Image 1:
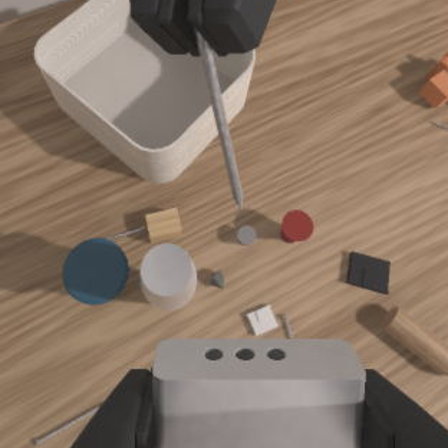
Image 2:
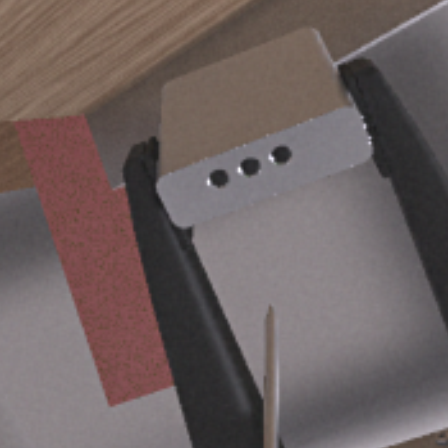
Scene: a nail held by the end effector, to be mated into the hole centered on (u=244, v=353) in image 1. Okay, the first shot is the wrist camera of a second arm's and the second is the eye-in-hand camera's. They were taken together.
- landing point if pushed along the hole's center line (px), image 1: (238, 373)
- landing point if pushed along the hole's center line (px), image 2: (253, 196)
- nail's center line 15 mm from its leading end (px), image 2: (270, 374)
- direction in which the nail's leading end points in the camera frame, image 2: [0.08, -0.66, 0.75]
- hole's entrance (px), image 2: (250, 167)
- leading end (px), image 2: (271, 304)
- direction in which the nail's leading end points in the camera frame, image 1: [0.21, 0.88, 0.43]
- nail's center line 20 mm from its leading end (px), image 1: (224, 134)
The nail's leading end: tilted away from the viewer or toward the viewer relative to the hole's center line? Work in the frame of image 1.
away
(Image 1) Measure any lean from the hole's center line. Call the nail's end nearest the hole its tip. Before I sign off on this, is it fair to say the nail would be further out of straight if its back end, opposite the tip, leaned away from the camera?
No
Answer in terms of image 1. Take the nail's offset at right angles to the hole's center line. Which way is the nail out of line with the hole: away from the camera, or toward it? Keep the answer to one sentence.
It is out of line toward the camera.
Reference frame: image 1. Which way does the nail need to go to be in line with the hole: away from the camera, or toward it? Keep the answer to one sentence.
It needs to go away from the camera.
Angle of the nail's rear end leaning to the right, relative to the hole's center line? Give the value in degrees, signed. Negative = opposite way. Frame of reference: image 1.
-11
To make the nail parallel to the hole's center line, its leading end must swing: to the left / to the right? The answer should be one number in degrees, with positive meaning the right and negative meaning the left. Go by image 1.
-11
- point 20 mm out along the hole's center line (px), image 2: (257, 209)
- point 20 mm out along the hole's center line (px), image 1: (245, 284)
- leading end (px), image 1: (240, 209)
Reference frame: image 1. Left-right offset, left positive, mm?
1.5 mm
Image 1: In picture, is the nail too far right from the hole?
No
